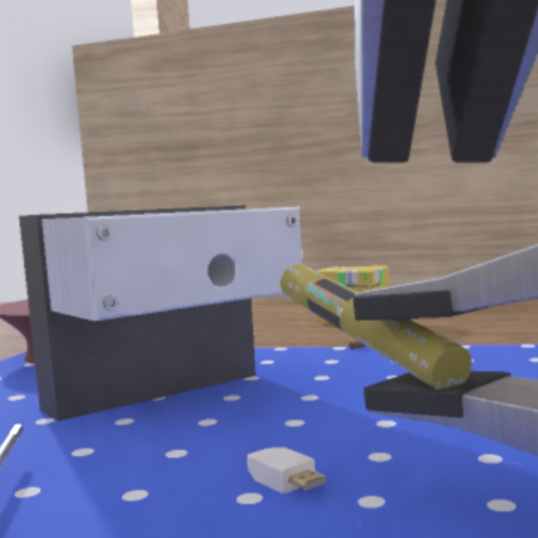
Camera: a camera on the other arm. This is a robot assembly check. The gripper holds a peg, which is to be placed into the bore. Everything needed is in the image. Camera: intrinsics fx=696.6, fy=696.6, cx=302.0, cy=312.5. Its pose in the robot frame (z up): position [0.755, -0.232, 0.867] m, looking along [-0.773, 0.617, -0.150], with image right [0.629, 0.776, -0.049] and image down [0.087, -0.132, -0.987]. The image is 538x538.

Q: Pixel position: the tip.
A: (296, 281)
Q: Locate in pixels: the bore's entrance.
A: (222, 270)
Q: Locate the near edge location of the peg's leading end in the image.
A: (280, 279)
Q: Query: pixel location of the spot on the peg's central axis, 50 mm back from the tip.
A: (380, 328)
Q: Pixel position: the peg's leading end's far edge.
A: (311, 283)
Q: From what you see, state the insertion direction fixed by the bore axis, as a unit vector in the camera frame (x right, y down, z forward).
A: [-0.63, -0.09, 0.77]
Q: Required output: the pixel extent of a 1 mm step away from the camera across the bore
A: 2.3
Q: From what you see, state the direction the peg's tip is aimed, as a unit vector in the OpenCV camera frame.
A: [-0.47, -0.30, 0.83]
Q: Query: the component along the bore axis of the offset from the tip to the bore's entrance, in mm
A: 42.2 mm
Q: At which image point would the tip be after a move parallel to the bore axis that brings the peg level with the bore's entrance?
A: (227, 275)
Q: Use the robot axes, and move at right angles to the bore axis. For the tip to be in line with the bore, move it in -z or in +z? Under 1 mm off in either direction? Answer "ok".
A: +z
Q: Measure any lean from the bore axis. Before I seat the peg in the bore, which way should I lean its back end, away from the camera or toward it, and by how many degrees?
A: Away from the camera, by 9 degrees.
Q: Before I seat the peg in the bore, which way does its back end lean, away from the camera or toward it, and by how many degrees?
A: Toward the camera, by 9 degrees.
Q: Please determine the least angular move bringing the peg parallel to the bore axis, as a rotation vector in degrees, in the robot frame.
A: [0, -11, 11]
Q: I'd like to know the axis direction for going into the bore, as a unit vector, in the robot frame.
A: [-1.00, 0.00, 0.00]
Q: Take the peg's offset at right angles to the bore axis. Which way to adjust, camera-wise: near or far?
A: Near.
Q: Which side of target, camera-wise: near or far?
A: Far.
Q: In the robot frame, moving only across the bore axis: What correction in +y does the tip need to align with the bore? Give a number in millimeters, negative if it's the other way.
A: -1.8
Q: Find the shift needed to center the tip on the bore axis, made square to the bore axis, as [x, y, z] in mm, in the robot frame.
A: [0.0, -1.8, 2.0]
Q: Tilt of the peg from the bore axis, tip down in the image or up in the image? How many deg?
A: Up, 13°
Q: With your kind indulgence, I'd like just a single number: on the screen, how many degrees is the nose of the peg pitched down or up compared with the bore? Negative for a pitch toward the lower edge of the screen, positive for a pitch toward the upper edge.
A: +13°
